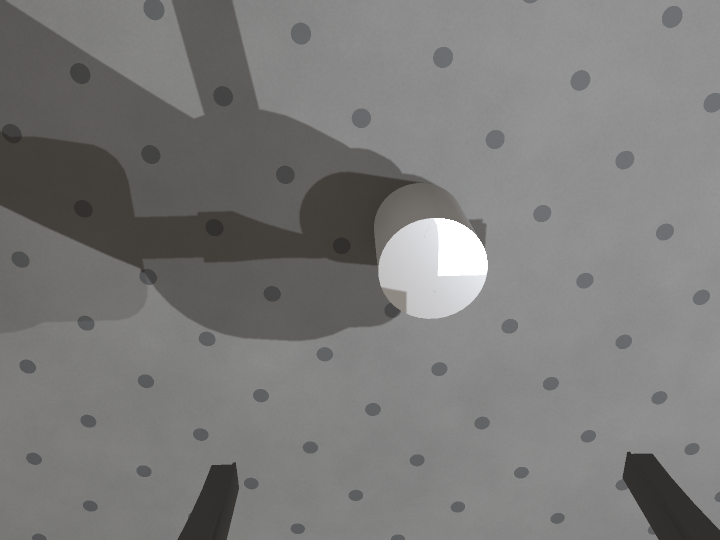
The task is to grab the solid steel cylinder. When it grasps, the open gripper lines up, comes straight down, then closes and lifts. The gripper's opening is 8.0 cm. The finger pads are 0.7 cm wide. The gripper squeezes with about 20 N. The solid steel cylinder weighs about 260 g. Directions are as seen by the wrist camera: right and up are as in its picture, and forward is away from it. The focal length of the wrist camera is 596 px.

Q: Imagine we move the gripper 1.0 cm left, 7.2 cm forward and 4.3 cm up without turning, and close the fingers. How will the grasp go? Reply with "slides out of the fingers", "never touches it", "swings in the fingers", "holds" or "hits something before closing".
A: holds

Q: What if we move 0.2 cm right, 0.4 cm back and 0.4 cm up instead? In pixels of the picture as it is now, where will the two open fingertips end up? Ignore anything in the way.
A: (244, 460) and (645, 450)

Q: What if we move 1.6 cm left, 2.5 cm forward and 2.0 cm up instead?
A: (192, 359) and (513, 351)
